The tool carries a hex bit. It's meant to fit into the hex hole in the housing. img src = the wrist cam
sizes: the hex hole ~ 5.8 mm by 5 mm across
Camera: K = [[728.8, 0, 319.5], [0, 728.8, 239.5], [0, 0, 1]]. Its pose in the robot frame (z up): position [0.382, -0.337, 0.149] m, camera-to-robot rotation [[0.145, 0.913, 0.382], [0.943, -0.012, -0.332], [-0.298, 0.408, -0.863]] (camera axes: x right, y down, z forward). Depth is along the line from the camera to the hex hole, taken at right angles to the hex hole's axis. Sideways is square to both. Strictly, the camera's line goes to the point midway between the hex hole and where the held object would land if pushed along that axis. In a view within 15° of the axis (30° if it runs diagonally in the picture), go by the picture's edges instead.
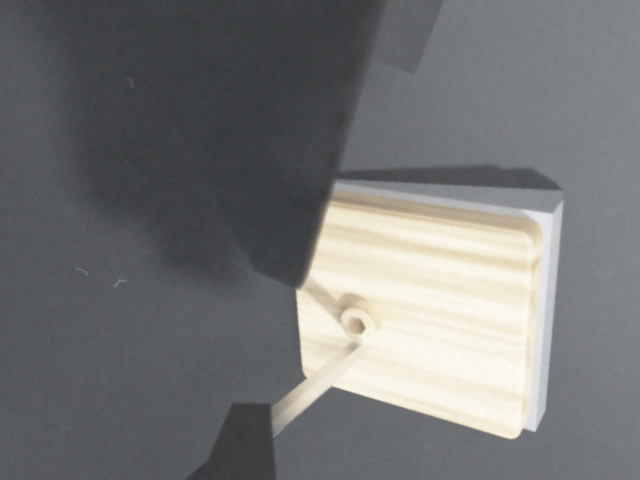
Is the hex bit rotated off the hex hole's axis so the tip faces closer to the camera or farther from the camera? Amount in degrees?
6° farther
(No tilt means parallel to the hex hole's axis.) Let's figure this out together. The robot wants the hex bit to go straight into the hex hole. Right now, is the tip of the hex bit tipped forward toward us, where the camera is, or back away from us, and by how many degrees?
Back away from us, 6 degrees.
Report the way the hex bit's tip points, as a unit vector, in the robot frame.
[0.14, 0.20, -0.97]
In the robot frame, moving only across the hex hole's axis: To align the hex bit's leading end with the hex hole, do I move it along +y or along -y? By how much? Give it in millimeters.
0.2 mm -y
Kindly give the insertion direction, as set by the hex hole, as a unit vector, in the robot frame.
[0.02, 0.22, -0.97]
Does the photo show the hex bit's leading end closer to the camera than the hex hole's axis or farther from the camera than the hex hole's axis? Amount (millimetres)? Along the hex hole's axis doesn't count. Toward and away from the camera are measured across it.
4.5 mm farther
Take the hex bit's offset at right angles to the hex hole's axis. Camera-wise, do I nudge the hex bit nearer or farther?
nearer
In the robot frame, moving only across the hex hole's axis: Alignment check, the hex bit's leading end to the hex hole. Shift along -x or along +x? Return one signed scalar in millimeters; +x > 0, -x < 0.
-6.3
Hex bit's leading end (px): (357,349)
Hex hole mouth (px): (356,325)
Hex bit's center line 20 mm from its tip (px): (318,383)
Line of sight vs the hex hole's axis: 41°
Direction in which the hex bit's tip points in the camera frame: [0.50, -0.27, 0.82]
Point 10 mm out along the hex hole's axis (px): (337,345)
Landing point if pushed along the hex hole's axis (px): (360,347)
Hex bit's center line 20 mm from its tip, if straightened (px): (318,392)
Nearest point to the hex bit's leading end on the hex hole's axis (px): (353,328)
